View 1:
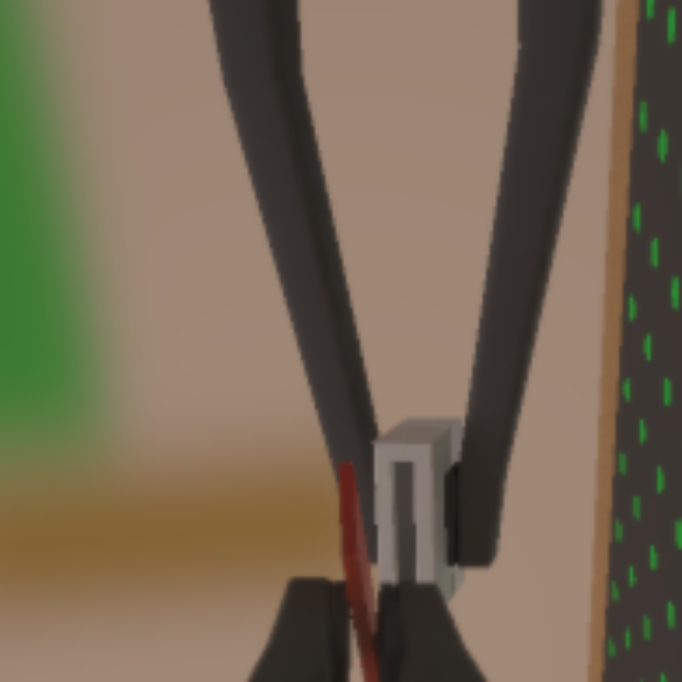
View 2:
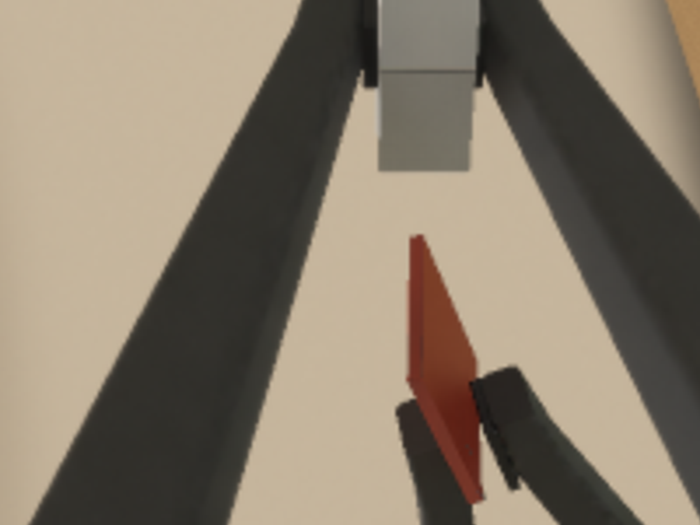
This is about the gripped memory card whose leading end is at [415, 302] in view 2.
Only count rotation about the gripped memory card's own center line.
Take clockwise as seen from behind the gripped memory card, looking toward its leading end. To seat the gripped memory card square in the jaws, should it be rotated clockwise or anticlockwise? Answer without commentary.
Clockwise

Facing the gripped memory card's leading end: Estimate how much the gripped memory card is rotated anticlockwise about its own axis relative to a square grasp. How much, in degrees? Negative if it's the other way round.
-13

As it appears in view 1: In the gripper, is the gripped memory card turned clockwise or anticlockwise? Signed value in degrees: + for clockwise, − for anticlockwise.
-13

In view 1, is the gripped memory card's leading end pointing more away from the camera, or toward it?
Away

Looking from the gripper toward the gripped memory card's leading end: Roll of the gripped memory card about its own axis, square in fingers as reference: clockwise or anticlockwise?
Anticlockwise
